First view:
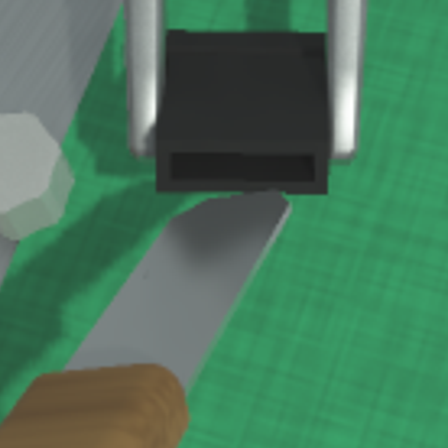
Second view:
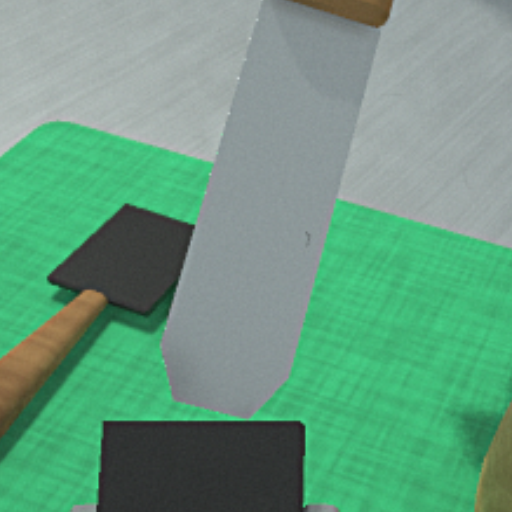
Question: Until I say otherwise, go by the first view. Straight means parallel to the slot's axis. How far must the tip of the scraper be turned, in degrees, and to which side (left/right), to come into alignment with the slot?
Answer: 14 degrees, left
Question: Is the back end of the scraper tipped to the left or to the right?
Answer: left
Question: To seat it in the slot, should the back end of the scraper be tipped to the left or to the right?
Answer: right
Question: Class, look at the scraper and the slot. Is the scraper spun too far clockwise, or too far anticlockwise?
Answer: anticlockwise
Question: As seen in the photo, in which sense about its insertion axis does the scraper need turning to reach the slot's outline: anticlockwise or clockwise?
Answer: clockwise
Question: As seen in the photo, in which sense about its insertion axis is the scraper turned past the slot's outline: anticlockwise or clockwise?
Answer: anticlockwise
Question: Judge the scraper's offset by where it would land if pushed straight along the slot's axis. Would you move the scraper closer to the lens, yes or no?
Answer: Yes
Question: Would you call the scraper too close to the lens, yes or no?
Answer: No
